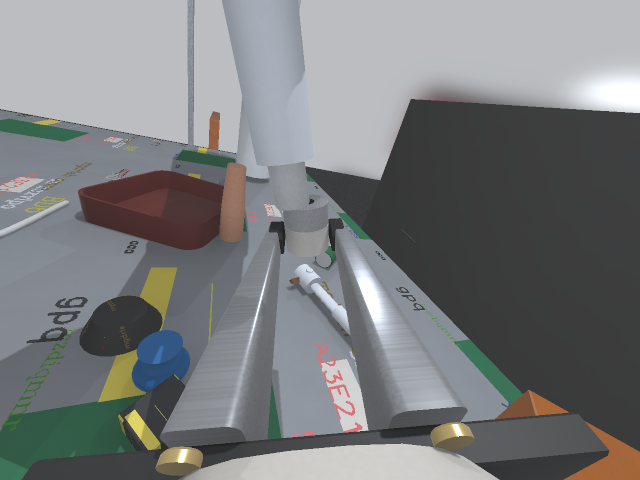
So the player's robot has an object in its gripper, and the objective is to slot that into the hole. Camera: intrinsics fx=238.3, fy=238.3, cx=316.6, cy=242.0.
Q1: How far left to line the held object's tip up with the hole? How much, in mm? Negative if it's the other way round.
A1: -3.8
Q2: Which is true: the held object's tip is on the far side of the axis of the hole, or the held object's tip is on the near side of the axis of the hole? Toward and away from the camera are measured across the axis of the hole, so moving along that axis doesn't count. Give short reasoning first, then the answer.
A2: Tip at (292, 204), hole at (305, 201)
Gap along the axis ≈ 18.4 mm
Pushed straight in, it lands at (298, 271)
Its miss has a component of 64.2 px to the near side
Scale that way ≈ 1.18 px/mm
Offset = 64.2 / 1.18 = 54.4 mm
Answer: near side
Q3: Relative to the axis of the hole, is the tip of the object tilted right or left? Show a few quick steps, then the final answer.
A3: Tip at (292, 204)
30 mm back along its center line: (265, 32)
If it were straight, that would be at (277, 29)
The difference has a component of 12.8 px left
At about 6.13 px/mm, that's 12.8 / 6.13 = 2.1 mm
Its rear end leans asin(2.1 / 30) = 4° that way, so its tip points right
Answer: right
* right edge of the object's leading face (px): (309, 202)
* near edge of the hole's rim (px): (305, 204)
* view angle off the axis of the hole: 71°
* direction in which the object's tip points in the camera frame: [0.10, 0.88, 0.46]
